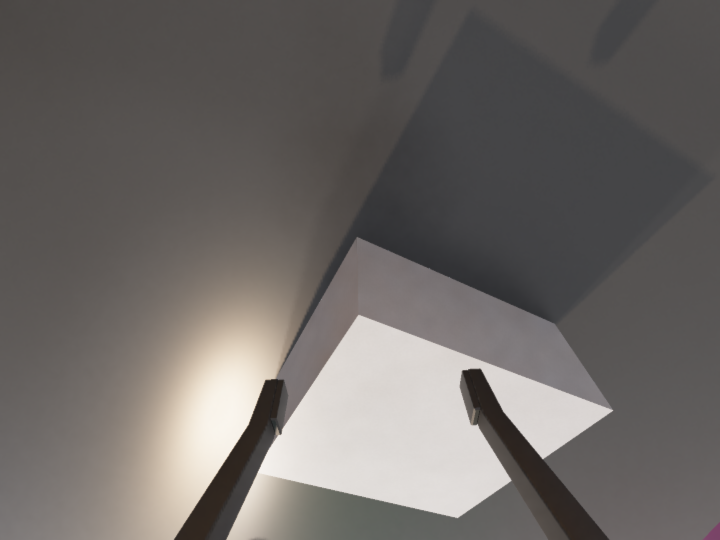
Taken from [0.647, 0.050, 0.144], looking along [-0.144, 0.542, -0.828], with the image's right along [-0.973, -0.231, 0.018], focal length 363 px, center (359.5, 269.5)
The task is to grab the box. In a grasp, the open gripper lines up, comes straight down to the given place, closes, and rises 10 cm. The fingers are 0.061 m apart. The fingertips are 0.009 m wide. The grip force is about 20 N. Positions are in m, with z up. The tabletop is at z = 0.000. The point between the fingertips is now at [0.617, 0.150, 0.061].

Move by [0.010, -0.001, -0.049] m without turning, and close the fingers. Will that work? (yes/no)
no
